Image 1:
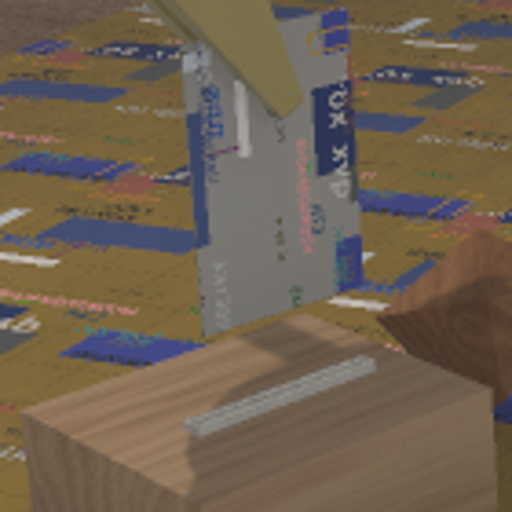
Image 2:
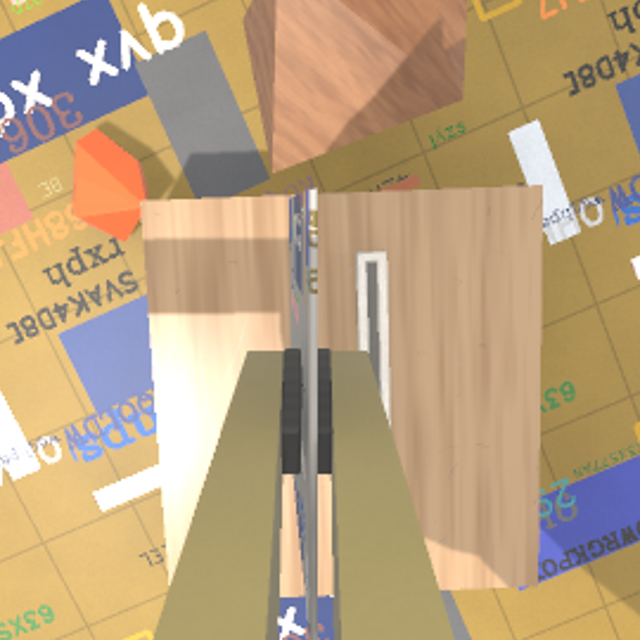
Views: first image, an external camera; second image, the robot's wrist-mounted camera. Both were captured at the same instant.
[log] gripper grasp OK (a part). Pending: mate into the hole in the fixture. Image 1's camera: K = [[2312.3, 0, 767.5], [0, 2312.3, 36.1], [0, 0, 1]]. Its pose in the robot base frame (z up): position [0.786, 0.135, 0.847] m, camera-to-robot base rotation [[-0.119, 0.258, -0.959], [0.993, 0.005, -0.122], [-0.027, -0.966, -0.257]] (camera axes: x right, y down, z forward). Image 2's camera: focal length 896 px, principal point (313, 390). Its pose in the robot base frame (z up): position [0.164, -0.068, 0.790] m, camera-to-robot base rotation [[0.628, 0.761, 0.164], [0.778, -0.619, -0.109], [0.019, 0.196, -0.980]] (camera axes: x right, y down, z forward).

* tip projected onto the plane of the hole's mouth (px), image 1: (289, 356)
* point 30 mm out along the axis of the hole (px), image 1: (273, 288)
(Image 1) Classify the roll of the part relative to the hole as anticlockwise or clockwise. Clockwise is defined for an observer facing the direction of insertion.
clockwise
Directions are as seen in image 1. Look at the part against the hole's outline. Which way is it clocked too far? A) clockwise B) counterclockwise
A
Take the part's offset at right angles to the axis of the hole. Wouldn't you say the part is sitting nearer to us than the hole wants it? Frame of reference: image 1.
No
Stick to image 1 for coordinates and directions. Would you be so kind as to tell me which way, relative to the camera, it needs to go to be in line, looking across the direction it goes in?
Toward the camera
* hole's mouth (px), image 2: (375, 383)
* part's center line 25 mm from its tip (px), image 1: (279, 229)
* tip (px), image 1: (285, 310)
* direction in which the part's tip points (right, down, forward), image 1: [0.00, 0.96, 0.28]
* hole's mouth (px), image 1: (282, 389)
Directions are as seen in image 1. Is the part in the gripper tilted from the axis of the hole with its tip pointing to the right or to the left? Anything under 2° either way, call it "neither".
neither
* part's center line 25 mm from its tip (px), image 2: (296, 347)
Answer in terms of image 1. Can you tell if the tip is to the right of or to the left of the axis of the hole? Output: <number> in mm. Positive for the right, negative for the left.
3
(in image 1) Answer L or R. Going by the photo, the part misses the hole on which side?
R
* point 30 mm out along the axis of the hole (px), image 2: (388, 412)
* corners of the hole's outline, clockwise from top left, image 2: (366, 262), (377, 262), (382, 498), (373, 499)
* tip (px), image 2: (292, 329)
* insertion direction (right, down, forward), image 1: [0.03, 0.97, 0.26]
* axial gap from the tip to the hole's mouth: 14 mm
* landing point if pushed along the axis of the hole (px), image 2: (292, 321)
